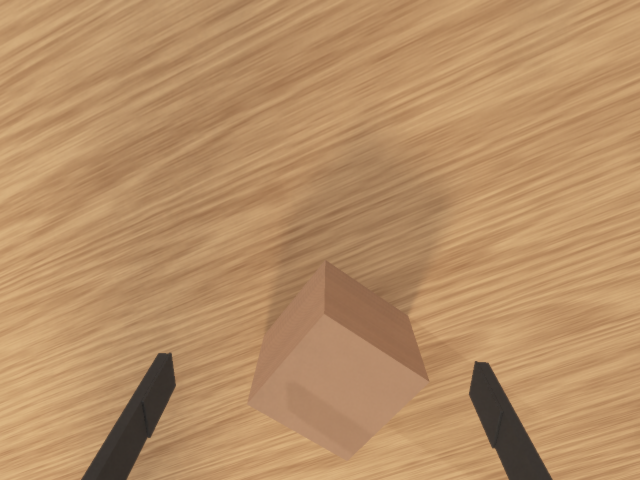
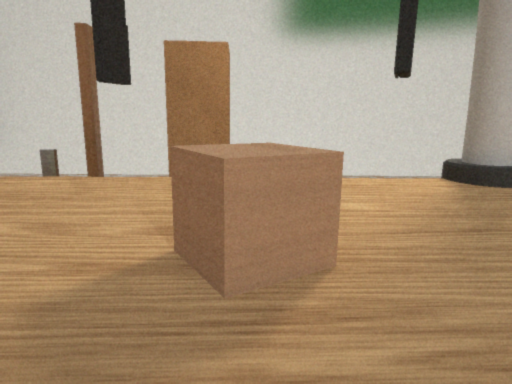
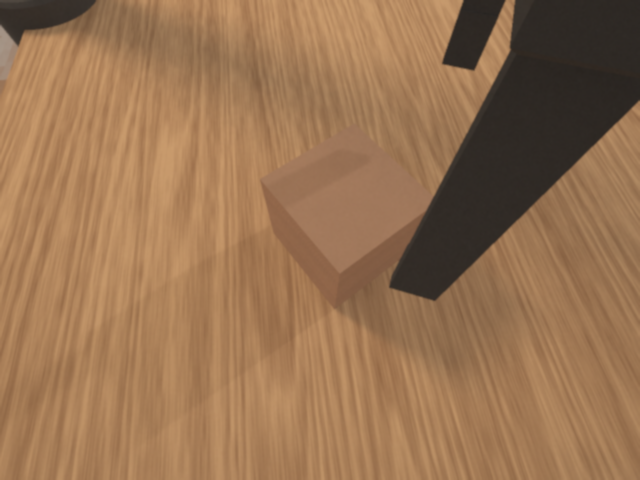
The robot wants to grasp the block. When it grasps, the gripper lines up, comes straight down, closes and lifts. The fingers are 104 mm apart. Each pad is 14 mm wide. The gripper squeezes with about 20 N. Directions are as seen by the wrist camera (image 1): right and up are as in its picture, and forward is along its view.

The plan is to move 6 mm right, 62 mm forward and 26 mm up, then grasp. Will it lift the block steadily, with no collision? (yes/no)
no

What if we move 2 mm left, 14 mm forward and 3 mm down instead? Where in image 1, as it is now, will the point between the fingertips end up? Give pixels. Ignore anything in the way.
(316, 371)

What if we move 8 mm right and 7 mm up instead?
(344, 353)

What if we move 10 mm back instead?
(322, 382)

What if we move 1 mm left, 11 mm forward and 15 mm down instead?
(320, 404)
